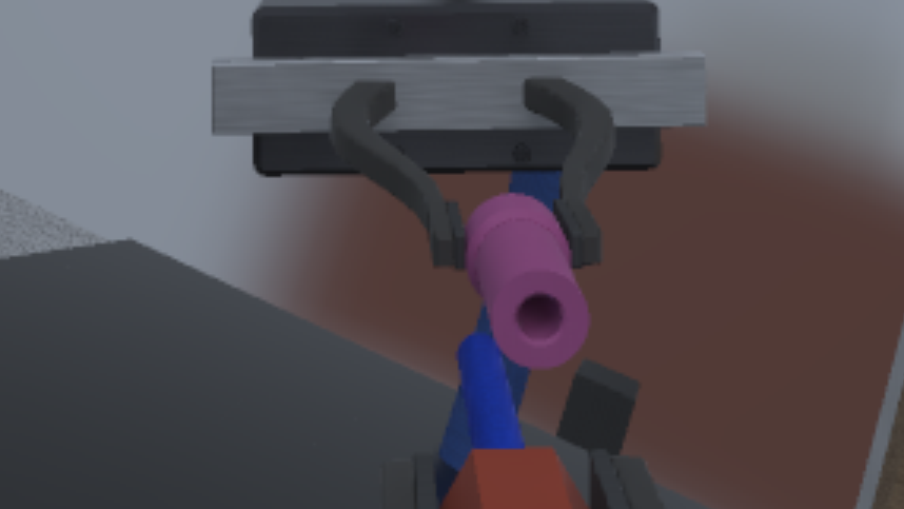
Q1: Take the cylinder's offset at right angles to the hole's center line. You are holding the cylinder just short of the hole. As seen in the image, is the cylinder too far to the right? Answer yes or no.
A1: No
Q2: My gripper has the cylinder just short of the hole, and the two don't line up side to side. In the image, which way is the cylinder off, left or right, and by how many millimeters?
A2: Left, 9.6 mm
